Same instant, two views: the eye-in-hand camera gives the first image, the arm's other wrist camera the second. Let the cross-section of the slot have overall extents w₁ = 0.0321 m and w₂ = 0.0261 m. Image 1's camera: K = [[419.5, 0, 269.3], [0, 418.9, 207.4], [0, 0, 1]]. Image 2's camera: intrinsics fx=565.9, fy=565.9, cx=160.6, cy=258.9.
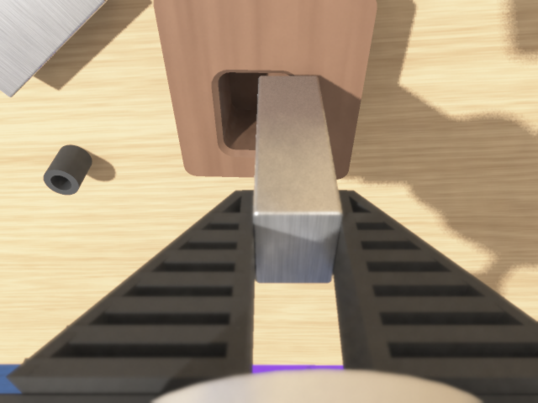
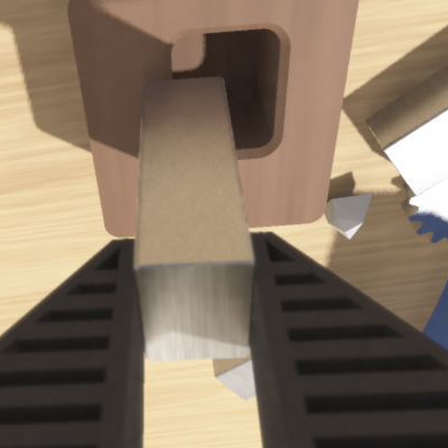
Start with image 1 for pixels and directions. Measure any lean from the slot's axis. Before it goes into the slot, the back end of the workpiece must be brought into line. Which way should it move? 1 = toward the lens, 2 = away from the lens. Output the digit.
2
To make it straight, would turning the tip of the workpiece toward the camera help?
Yes
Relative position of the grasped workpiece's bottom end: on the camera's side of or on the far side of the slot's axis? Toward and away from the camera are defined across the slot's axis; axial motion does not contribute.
Camera's side
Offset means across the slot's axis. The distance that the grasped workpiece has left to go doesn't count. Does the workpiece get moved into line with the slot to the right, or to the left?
left
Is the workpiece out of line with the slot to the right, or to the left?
right
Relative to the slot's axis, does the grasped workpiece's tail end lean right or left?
Right
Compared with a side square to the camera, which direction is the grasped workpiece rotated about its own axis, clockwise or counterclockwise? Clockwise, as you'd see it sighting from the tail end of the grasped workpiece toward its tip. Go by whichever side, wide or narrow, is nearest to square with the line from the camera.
Clockwise
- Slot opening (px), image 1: (256,117)
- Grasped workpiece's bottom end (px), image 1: (287,110)
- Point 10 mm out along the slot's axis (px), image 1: (255,134)
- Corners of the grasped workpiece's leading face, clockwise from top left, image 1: (258,75), (318,75), (313,141), (259,141)
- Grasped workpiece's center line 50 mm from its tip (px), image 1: (293,212)
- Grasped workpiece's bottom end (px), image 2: (184,125)
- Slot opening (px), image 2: (226,99)
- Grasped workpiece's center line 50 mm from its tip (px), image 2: (192,264)
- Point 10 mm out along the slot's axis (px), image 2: (231,118)
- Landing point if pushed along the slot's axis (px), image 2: (184,120)
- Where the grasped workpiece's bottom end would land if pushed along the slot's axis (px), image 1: (287,106)
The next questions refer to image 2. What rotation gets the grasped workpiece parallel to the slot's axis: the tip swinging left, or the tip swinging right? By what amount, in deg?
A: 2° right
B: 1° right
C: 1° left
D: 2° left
D
